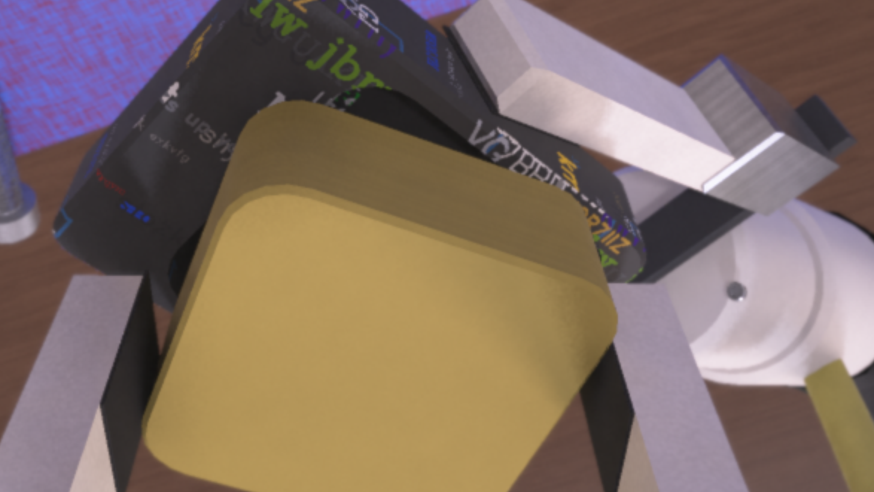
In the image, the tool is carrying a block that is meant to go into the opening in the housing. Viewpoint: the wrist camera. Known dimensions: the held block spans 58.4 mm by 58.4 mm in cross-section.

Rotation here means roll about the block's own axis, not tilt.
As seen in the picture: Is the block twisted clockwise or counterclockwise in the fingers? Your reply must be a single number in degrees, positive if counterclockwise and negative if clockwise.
-21
